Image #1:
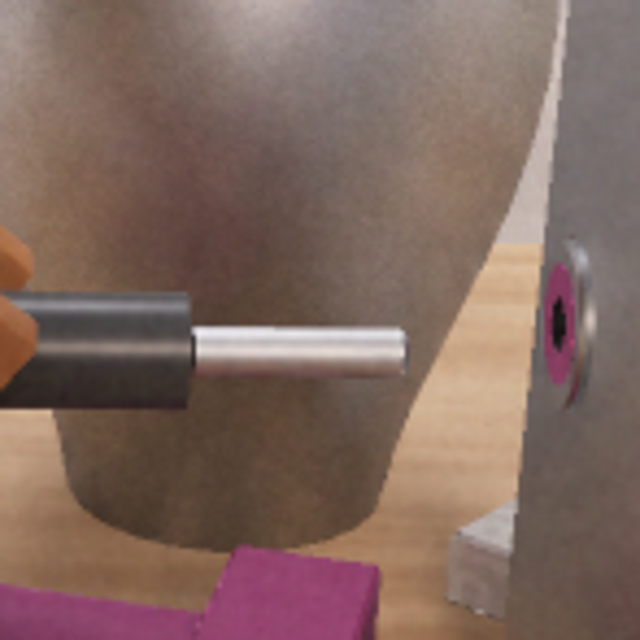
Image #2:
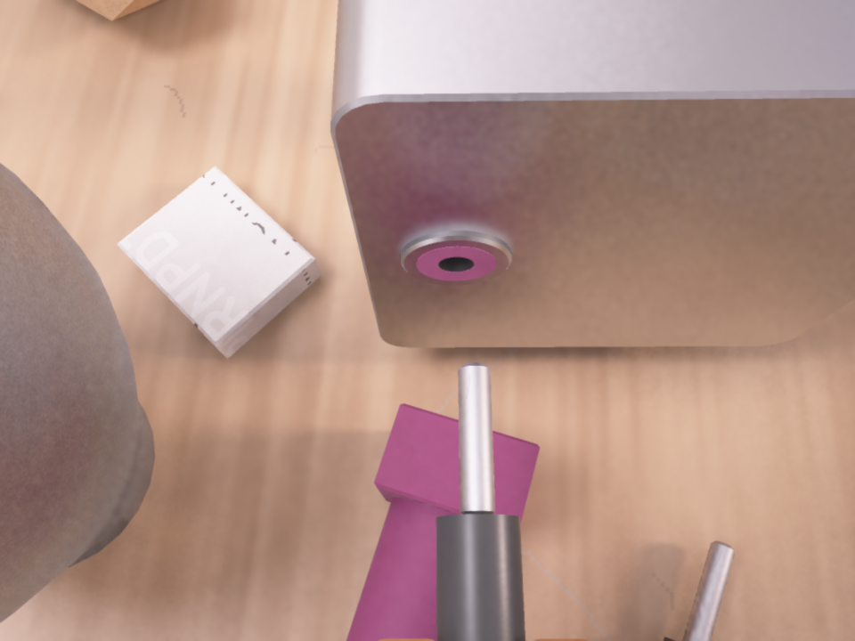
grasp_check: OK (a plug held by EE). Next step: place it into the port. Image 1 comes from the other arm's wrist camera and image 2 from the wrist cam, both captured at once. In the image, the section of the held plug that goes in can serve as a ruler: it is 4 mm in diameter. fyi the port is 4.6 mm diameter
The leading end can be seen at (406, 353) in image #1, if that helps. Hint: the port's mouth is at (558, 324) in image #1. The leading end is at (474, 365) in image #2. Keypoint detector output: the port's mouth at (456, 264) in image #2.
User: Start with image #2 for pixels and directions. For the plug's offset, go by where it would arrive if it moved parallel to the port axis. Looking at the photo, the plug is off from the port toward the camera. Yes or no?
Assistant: No
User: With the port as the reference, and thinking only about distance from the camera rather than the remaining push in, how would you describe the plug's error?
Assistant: Further from the camera than the target
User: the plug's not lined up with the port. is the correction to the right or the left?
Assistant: to the left
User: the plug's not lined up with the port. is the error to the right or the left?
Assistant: to the right
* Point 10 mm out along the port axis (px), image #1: (439, 323)
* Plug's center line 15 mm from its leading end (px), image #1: (222, 351)
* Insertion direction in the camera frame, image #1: [0.99, 0.01, 0.10]
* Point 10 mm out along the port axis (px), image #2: (457, 338)
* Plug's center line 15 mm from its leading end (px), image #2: (477, 490)
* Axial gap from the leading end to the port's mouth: 12.9 mm
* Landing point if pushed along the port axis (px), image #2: (471, 270)
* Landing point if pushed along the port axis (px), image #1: (562, 355)
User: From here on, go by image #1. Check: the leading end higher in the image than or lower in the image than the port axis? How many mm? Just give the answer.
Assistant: 2.5 mm lower
